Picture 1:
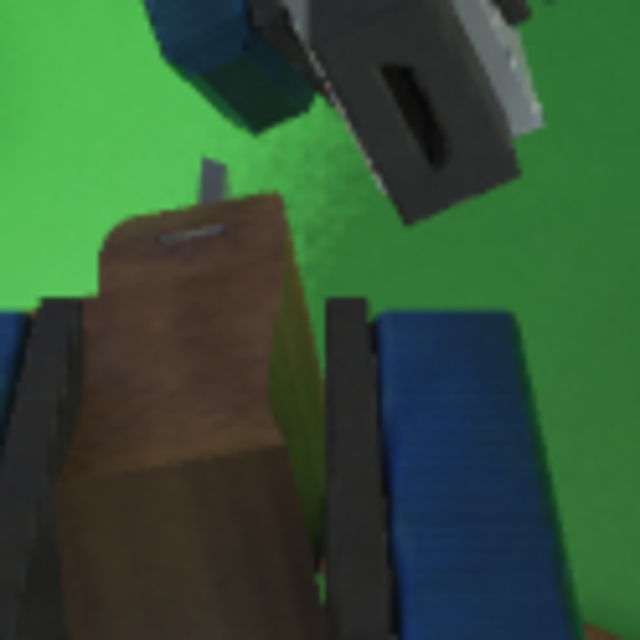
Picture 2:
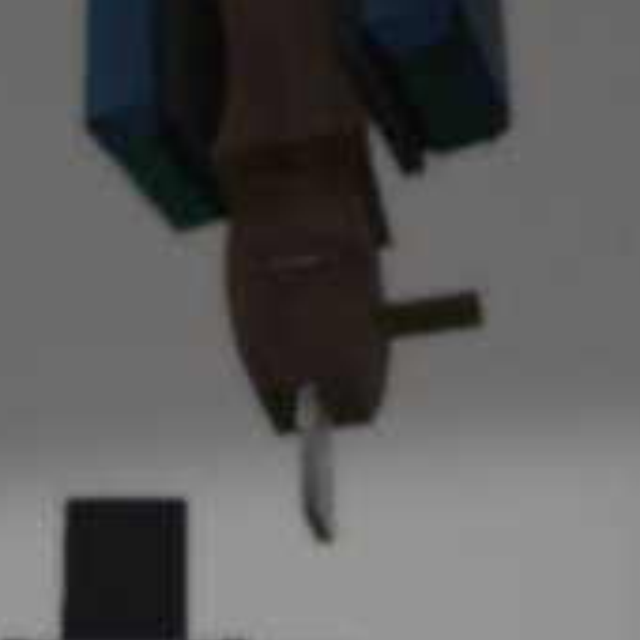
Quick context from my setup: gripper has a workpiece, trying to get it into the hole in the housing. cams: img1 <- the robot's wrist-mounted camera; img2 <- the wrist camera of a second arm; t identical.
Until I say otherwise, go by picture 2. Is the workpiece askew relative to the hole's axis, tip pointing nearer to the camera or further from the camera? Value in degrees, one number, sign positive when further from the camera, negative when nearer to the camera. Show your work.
Tip at (318, 530)
30 mm back along its center line: (301, 55)
If it were straight, that would be at (304, 61)
The difference has a component of 6.1 px nearer to the camera
At about 11.99 px/mm, that's 6.1 / 11.99 = 0.5 mm
Its tail end leans asin(0.5 / 30) = 1° that way, so its tip points further from the camera
Answer: 1

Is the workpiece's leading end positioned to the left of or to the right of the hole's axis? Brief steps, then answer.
Tip at (318, 530), hole at (130, 534)
Gap along the axis ≈ 0.2 mm
Pushed straight in, it lands at (318, 533)
Its miss has a component of 188.3 px to the right
Scale that way ≈ 18.85 px/mm
Offset = 188.3 / 18.85 = 10.0 mm
Answer: Right

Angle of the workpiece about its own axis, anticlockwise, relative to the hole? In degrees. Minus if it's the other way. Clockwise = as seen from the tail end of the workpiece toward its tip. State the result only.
-15
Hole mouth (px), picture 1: (417, 114)
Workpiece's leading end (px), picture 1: (225, 199)
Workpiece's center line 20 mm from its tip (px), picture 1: (209, 409)
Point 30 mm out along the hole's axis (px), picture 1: (467, 460)
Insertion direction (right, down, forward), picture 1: [-0.01, -0.48, 0.88]
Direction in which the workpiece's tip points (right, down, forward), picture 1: [-0.01, -0.46, 0.89]
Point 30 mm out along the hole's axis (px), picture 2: (136, 66)
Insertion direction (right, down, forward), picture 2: [0.00, 0.96, -0.29]
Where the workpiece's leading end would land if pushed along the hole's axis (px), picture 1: (225, 197)
